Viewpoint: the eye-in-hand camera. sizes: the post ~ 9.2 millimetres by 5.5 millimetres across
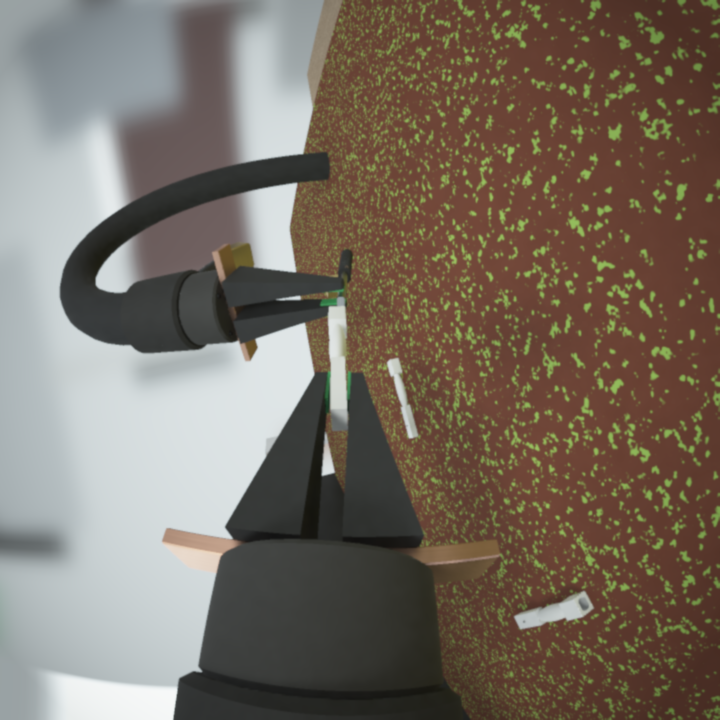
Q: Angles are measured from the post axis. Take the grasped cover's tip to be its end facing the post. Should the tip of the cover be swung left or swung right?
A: It should be swung right.

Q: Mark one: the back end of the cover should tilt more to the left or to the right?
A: left

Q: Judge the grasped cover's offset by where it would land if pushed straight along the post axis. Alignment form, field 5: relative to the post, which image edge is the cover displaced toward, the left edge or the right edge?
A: Left edge

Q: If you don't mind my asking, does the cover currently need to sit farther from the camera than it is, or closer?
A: farther
